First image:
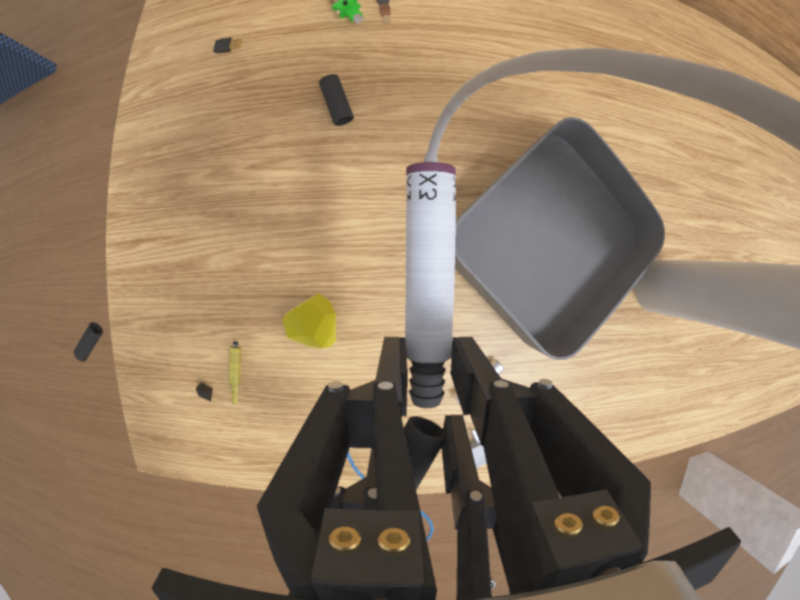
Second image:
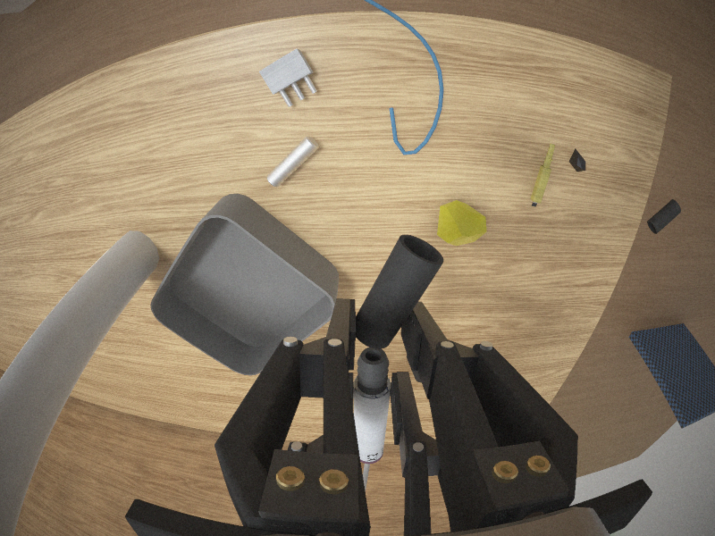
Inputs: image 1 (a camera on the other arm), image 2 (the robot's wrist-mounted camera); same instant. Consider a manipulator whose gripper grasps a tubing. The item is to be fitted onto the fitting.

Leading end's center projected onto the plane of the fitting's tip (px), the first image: (429, 401)
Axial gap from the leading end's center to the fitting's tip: 13.9 mm

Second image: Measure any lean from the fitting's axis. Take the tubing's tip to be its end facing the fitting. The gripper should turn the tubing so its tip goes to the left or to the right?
So the tip goes to the right.

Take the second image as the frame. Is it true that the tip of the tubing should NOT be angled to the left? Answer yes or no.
yes
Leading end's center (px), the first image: (428, 427)
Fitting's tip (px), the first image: (426, 402)
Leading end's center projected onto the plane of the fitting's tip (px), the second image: (370, 353)
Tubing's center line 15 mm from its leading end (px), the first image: (414, 451)

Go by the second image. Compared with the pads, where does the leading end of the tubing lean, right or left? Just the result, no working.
Left
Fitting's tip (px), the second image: (373, 355)
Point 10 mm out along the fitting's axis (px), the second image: (374, 341)
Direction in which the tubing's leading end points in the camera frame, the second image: [-0.39, 0.78, 0.49]
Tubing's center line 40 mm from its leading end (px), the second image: (410, 267)
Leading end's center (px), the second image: (371, 333)
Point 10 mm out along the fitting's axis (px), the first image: (425, 421)
